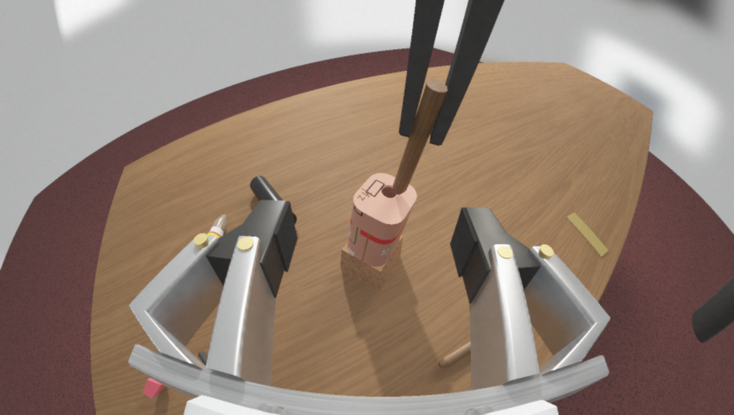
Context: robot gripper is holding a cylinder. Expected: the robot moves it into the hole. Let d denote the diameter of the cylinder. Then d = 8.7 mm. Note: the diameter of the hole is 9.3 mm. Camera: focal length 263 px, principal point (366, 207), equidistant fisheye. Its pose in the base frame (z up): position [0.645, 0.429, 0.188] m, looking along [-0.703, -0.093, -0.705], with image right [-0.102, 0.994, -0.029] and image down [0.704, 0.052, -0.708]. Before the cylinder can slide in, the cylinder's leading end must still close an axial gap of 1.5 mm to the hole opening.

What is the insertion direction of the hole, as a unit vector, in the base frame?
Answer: [-0.07, -0.17, -0.98]
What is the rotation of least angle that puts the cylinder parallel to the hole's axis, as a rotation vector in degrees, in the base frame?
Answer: [0, -10, 2]
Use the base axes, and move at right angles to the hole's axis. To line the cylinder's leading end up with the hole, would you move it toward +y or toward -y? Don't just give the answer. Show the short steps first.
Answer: Move to the right ≈ -5.0 mm, along [0.16, 0.97, -0.18]
Move away from the viewer ≈ -0.4 mm, along [-0.98, 0.17, 0.04]
y: -5.0 × 0.97 + -0.4 × 0.17 = -4.9 mm
=> -y
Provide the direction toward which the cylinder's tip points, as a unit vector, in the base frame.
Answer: [-0.24, -0.17, -0.96]
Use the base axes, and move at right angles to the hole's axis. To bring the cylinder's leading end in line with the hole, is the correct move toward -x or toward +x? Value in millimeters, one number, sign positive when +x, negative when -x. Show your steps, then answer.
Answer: Move to the right ≈ -5.0 mm, along [0.16, 0.97, -0.18]
Move away from the viewer ≈ -0.4 mm, along [-0.98, 0.17, 0.04]
x: -5.0 × 0.16 + -0.4 × -0.98 = -0.4 mm
=> -0.4
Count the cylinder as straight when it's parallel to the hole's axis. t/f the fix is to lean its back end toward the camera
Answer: false
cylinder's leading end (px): (398, 191)
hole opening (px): (389, 191)
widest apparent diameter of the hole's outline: 15 px
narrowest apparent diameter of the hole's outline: 11 px
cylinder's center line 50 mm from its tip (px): (420, 131)
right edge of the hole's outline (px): (396, 193)
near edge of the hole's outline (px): (387, 196)
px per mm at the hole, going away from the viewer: 1.2
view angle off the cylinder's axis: 36°
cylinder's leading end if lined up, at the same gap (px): (390, 189)
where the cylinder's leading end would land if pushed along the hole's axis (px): (397, 193)
